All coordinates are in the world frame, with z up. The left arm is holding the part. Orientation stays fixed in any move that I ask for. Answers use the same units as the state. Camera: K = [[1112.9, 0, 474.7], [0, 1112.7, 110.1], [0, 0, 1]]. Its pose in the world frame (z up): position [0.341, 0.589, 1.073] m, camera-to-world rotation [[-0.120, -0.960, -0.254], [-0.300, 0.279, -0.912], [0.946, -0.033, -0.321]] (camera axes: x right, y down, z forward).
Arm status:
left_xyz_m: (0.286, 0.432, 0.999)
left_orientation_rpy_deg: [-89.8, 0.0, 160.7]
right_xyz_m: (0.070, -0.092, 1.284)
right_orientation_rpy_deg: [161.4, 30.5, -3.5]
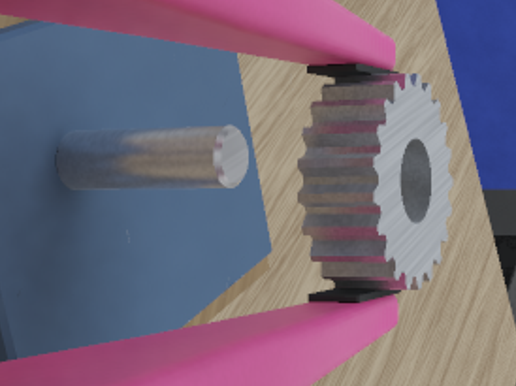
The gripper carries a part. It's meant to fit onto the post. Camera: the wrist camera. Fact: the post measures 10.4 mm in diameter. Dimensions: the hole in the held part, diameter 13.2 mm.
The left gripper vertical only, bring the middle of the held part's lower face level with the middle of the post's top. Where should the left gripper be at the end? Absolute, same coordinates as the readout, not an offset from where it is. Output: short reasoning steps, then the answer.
Now at (0.286, 0.432, 0.999)
Move by (0.000, 0.000, -0.020)
x: 0.286 + 0.000 = 0.286
y: 0.432 + 0.000 = 0.432
z: 0.999 - 0.020 = 0.979
Final answer: (0.286, 0.432, 0.979)
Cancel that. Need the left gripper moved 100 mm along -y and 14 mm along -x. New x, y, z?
(0.272, 0.332, 0.999)
